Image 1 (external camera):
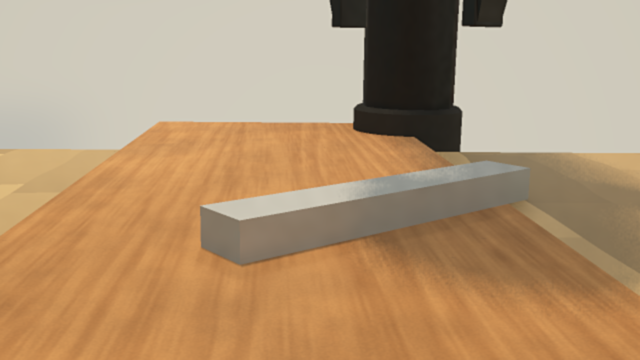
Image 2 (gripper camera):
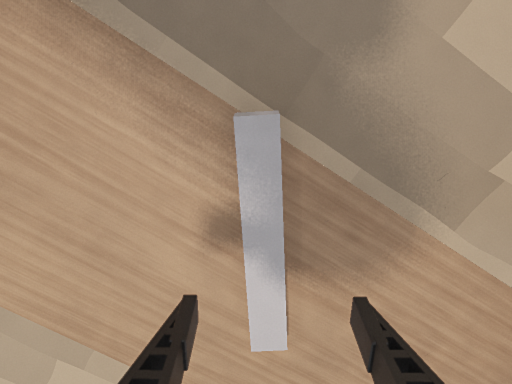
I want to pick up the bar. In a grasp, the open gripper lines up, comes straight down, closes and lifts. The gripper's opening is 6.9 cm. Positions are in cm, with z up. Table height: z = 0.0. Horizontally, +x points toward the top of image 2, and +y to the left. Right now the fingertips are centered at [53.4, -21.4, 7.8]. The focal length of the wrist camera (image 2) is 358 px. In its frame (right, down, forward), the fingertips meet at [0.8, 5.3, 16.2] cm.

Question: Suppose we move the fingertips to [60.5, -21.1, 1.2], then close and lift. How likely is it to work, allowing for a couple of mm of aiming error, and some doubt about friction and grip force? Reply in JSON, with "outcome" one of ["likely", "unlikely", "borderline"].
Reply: {"outcome": "likely"}
